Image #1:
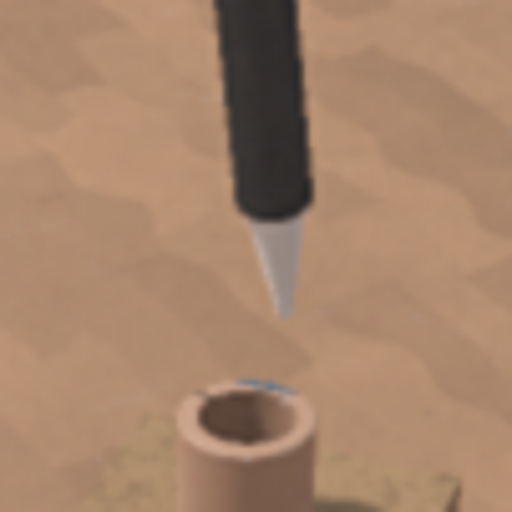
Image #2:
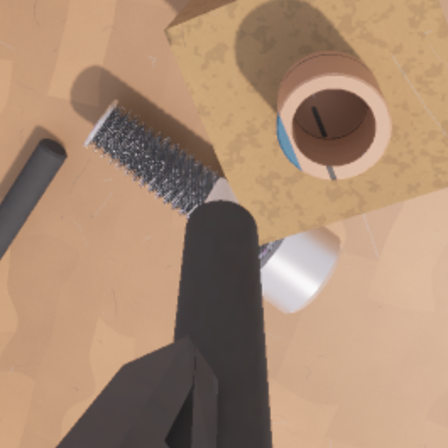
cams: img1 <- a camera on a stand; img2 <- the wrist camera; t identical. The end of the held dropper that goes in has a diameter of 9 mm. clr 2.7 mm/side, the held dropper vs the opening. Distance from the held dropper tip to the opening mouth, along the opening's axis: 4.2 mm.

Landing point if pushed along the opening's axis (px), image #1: (285, 340)
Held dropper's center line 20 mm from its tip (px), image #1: (274, 194)
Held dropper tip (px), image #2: (222, 182)
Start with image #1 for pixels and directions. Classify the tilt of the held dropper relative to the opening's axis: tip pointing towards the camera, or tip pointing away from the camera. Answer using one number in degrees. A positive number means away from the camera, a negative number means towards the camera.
0.2
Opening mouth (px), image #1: (247, 416)
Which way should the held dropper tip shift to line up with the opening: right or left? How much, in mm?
5.2 mm left
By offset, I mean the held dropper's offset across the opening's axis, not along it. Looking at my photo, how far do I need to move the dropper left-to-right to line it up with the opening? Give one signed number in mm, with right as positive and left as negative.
-5.2 mm
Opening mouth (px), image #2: (333, 128)
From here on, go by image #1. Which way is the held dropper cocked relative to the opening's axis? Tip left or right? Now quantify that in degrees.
5.9° right
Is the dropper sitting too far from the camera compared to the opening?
Yes
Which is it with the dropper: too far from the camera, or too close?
Too far from the camera, 20.5 mm.
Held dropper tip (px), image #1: (285, 315)
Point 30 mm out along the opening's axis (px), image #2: (343, 187)
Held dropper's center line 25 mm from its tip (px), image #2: (220, 251)
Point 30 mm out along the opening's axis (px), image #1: (250, 229)
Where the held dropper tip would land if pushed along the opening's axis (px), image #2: (224, 174)
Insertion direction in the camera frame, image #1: [0.00, 0.79, 0.61]
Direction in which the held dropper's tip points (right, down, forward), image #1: [0.10, 0.79, 0.61]
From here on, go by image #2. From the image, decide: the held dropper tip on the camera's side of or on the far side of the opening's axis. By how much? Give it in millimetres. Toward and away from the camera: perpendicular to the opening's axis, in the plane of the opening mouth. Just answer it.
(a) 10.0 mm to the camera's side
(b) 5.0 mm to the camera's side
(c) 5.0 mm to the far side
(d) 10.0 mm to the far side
d
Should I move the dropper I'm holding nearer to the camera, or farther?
I should move it nearer.
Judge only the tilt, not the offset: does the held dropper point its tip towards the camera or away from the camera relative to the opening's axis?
Towards
